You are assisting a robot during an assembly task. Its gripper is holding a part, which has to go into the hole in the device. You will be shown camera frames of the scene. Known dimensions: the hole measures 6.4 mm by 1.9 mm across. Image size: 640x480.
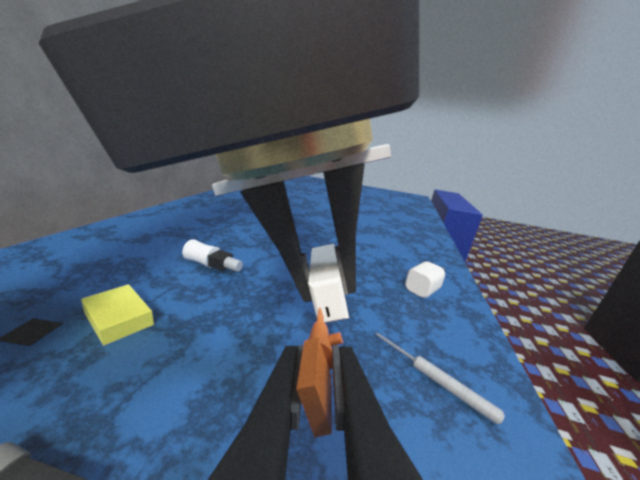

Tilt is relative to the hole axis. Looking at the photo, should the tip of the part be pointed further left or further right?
It should be pointed further left.
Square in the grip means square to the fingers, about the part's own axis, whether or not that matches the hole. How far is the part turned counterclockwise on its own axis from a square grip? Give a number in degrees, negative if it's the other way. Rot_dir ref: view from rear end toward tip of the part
18
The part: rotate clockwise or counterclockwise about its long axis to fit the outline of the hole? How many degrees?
clockwise, 5°
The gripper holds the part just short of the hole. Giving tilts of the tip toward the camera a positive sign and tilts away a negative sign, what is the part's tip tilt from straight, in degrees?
-3°
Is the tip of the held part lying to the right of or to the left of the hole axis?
left
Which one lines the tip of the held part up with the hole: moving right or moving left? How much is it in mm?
right, 3.1 mm
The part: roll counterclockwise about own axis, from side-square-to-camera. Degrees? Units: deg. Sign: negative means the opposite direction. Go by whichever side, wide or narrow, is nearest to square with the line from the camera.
20
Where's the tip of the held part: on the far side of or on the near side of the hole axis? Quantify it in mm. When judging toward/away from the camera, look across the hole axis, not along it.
near side, 6.3 mm
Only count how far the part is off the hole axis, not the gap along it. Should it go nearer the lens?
No
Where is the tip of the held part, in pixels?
(321, 312)
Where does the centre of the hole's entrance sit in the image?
(327, 311)
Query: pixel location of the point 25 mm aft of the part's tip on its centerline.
(319, 345)
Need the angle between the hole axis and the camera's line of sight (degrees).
30°
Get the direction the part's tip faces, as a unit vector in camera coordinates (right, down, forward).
[0.04, -0.22, 0.97]
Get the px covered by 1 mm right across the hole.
2.0
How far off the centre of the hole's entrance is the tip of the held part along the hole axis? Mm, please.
11.4 mm
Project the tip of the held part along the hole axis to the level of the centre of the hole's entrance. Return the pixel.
(321, 300)
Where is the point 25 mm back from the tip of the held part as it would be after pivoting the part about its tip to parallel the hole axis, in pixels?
(321, 347)
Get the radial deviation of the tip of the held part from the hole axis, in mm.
7.0 mm
